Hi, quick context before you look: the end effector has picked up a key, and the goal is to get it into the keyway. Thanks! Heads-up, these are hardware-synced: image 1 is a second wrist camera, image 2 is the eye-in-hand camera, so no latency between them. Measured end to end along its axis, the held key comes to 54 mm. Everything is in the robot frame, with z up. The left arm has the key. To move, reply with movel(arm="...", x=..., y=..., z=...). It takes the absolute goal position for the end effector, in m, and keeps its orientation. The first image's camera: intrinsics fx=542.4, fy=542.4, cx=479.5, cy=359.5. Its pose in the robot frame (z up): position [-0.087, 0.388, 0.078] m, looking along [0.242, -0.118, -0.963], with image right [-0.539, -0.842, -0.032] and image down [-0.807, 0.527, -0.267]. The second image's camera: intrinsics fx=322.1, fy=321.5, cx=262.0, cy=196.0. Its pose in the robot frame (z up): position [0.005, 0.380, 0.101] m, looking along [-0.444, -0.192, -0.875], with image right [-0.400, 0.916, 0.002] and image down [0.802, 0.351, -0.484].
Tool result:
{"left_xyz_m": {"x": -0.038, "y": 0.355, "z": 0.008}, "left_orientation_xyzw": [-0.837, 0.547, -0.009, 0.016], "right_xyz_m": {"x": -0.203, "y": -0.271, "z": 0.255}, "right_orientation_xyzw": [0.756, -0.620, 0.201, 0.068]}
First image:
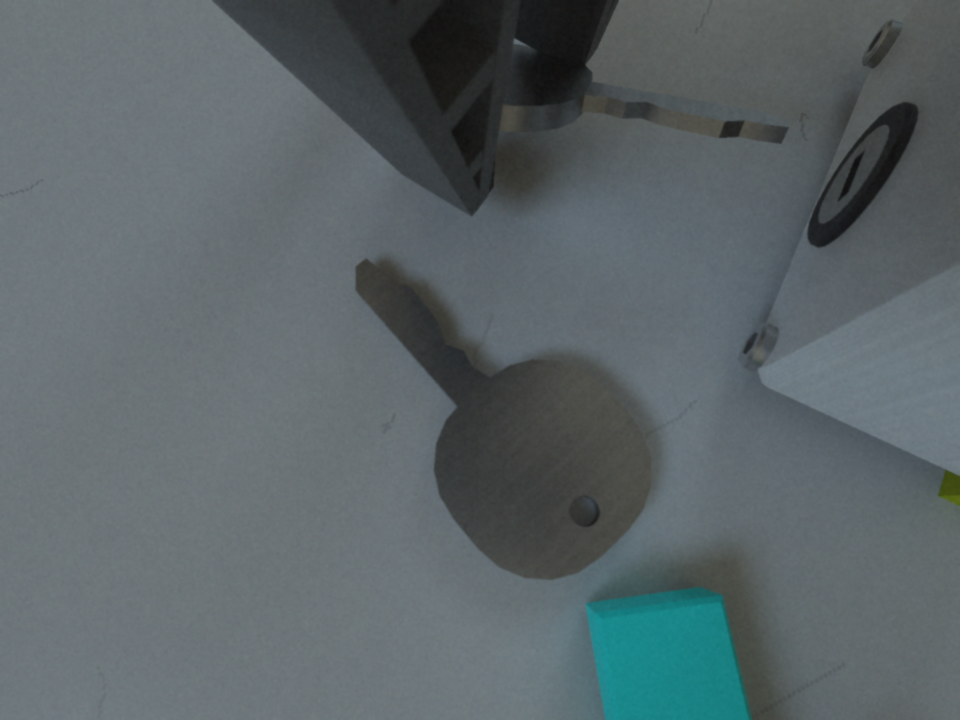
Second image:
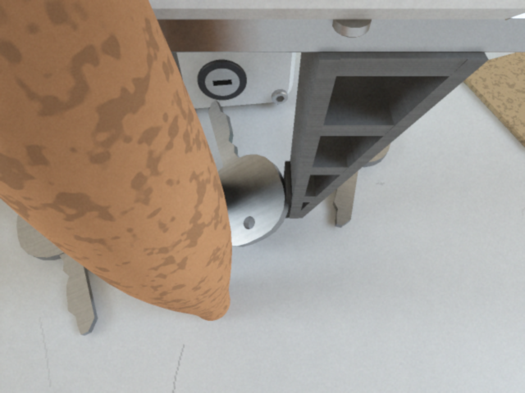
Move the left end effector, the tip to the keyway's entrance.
movel(arm="left", x=-0.048, y=0.353, z=0.009)
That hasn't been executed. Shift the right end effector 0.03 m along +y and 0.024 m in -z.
movel(arm="right", x=-0.203, y=-0.241, z=0.231)
